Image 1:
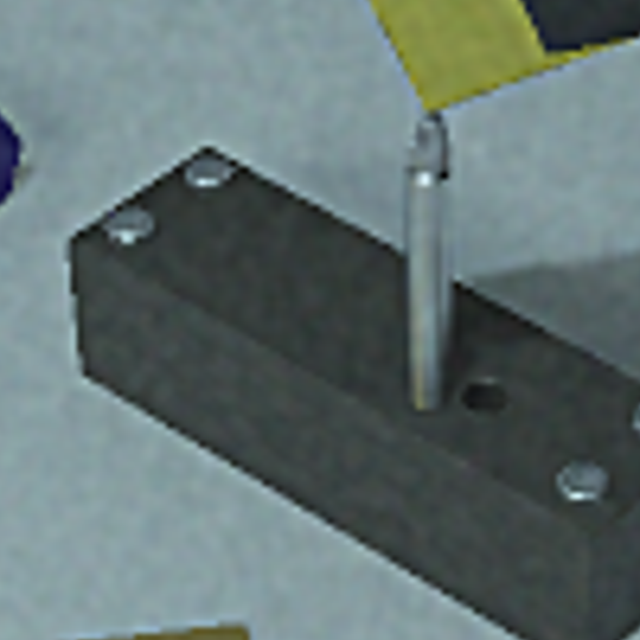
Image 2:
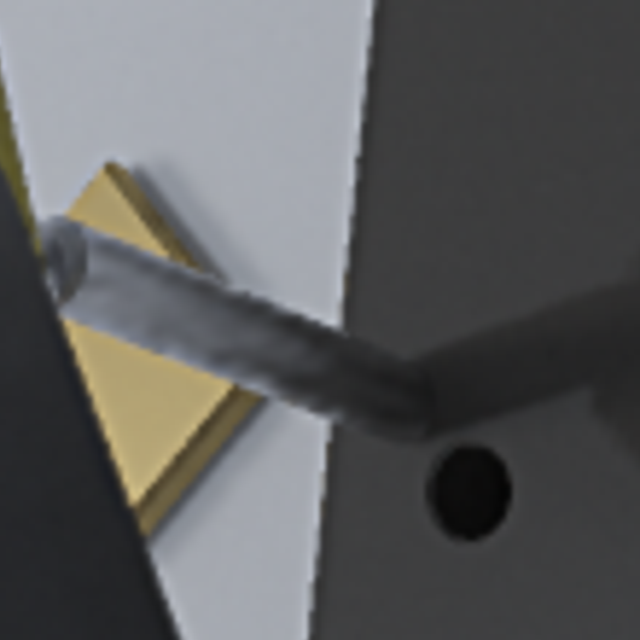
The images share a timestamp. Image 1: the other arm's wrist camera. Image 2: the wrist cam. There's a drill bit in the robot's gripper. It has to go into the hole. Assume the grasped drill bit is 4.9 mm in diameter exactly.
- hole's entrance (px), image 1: x=485, y=395
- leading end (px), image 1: x=428, y=398
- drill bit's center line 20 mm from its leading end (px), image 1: x=428, y=261
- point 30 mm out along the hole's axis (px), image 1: x=490, y=185
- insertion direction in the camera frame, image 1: [-0.01, 0.71, 0.71]
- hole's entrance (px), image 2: x=468, y=490
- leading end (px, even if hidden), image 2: x=405, y=402
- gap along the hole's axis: 0.2 mm
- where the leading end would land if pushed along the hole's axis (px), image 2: x=406, y=403
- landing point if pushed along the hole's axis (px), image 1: x=428, y=399
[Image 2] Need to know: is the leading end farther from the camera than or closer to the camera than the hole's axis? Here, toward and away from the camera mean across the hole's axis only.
farther
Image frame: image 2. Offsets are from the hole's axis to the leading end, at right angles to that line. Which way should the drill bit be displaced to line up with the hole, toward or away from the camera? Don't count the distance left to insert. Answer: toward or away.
toward
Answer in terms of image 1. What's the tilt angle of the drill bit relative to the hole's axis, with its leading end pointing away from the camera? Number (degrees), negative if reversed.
0
